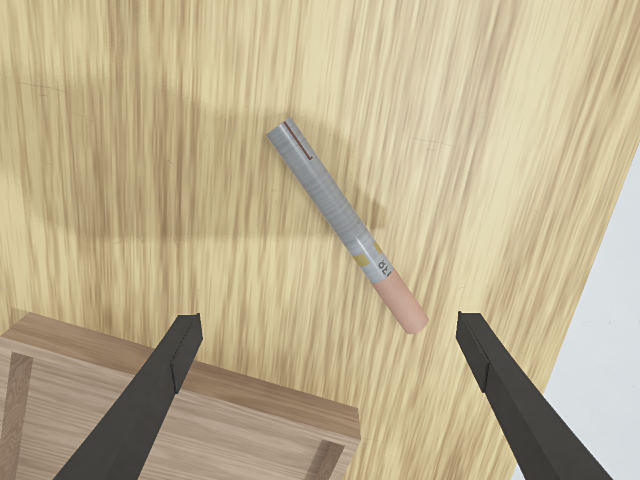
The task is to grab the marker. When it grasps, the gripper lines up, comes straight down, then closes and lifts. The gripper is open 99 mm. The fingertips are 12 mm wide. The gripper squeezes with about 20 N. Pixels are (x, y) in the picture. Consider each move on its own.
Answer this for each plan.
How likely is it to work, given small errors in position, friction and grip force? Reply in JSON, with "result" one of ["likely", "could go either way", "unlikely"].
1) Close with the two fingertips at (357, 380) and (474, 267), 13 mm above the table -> {"result": "unlikely"}
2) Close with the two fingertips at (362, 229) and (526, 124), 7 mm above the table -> {"result": "unlikely"}
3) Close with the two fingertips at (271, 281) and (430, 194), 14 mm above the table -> {"result": "unlikely"}
